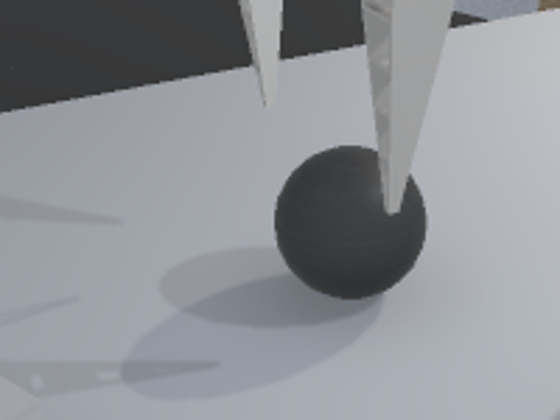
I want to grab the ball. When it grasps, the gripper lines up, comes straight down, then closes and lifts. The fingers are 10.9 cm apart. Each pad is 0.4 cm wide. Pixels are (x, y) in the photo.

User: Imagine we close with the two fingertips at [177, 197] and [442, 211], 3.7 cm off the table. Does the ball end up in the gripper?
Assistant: Yes
